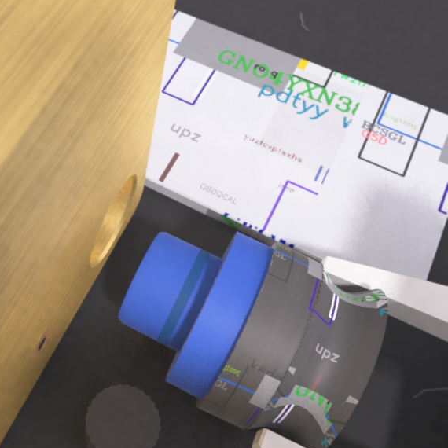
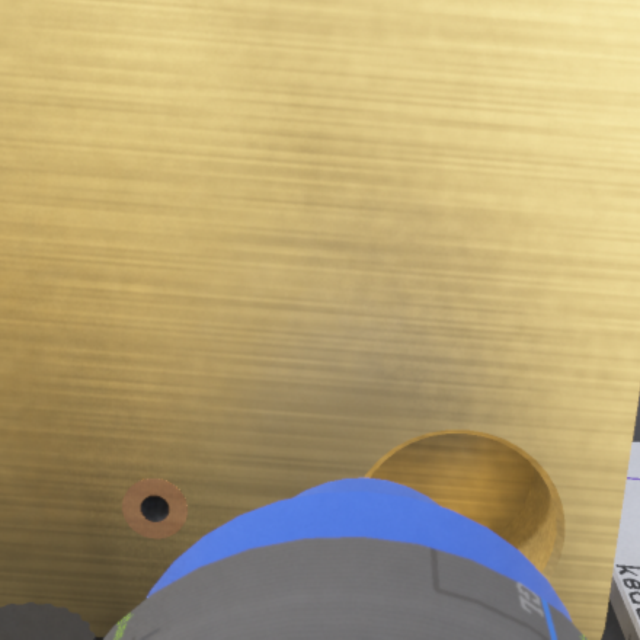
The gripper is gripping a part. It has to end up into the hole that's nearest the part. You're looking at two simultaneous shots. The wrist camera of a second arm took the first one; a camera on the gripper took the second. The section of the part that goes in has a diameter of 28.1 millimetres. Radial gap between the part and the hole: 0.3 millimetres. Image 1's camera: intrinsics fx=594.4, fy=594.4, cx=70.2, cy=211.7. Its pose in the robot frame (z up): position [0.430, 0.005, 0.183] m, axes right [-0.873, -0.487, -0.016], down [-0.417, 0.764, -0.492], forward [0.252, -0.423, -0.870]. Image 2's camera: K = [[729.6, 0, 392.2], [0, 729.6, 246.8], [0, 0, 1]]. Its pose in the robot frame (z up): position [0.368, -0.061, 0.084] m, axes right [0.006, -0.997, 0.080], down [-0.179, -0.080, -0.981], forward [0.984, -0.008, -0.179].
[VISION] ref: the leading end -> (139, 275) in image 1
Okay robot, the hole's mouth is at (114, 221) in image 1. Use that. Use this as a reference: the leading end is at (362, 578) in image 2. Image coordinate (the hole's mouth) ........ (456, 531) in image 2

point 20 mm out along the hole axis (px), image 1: (175, 250)
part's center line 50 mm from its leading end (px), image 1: (312, 360)
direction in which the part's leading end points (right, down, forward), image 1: [-0.88, -0.42, 0.23]
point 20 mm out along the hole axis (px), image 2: (470, 630)
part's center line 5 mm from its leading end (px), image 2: (360, 606)
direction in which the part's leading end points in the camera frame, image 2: [0.00, -0.20, 0.98]
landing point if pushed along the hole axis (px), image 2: (367, 514)
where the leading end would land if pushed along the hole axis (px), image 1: (94, 253)
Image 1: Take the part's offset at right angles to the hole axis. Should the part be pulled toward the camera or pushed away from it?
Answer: pushed
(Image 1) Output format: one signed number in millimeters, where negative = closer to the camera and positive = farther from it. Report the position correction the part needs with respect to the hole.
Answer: 6.8
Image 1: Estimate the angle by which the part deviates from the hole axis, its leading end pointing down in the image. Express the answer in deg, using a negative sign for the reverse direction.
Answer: 0
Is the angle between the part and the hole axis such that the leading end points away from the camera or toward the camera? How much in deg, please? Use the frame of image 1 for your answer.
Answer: toward, 1 degree
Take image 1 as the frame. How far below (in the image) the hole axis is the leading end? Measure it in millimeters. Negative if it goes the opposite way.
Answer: 10.8
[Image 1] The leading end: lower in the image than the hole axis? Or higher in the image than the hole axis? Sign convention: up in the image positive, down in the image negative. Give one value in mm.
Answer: -10.8
